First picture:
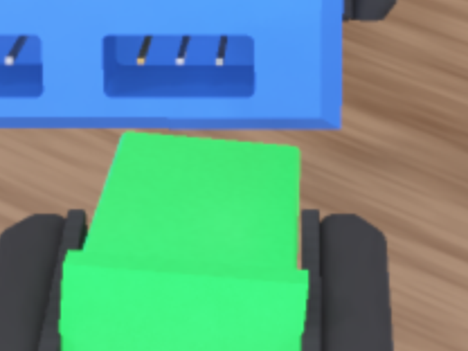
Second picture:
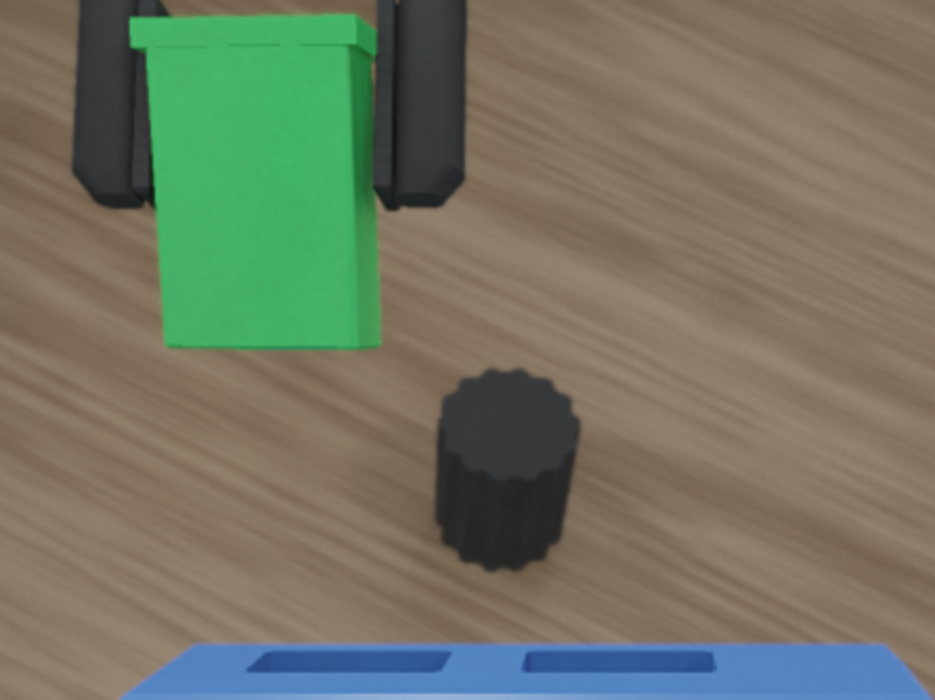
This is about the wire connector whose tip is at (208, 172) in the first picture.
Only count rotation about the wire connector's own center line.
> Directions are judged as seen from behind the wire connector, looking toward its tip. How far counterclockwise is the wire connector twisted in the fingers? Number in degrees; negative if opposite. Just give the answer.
-5.2
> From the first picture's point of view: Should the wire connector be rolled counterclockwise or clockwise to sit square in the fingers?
counterclockwise
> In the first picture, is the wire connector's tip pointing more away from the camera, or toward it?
away
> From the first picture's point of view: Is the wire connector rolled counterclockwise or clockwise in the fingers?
clockwise
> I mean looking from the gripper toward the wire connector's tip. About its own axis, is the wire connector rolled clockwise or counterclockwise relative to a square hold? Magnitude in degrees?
clockwise, 5.2 degrees
